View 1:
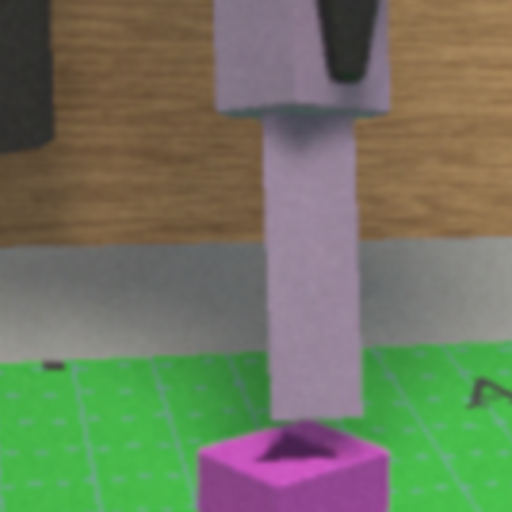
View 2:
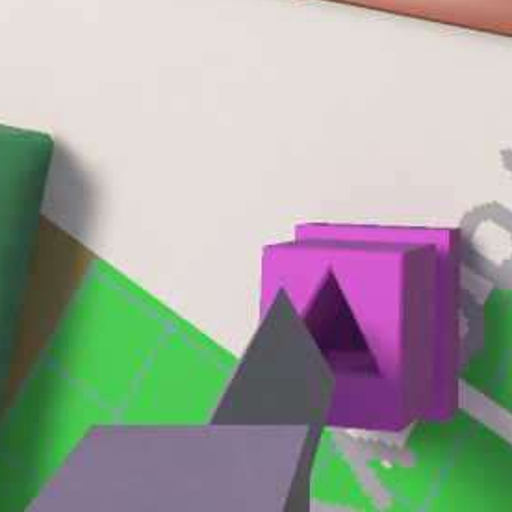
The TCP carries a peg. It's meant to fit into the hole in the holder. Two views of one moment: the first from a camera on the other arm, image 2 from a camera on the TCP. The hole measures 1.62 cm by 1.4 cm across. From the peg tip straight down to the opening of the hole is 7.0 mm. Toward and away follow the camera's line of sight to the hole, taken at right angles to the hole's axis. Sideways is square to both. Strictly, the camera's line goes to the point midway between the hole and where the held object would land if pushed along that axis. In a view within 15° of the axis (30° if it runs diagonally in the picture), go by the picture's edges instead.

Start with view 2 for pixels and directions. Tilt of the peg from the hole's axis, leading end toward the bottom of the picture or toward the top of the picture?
Up

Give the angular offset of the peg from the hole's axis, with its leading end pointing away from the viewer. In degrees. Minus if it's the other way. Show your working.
Leading end at [281, 348]
30 mm back along its center line: [243, 435]
If it were straight, that would be at [180, 388]
The difference has a component of 40.4 px toward the viewer
At about 8.17 px/mm, that's 40.4 / 8.17 = 4.9 mm
Its back end leans asin(4.9 / 30) = 9° that way, so its leading end points away from the viewer
Answer: 9

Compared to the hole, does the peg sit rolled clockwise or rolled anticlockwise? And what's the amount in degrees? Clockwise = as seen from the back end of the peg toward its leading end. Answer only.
0 degrees

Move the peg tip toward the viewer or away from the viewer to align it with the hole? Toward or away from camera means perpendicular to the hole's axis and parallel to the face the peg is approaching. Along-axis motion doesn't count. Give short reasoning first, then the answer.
View 2: leading end at [281, 348], hole at [327, 337]
View 1: leading end at [313, 417], hole at [294, 449]
Let g be the gap along the axis, d the offset away from view 2's camera, and s the offset downward in view 2
s ≈ -1.0 mm
In view 2 it looks 6.4 mm out along the axis: 0.37 g + 0.93 d + 0.01 s = 6.4
In view 1 it looks 5.6 mm out along the axis: 0.93 g - 0.17 d + 0.32 s = 5.6
Solving: g = 7.1 mm, d = 4.1 mm
Answer: Toward
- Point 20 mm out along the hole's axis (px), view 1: [294, 341]
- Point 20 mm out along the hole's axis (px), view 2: [273, 360]
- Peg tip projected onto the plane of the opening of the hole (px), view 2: [300, 340]
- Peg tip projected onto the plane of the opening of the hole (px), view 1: [313, 454]
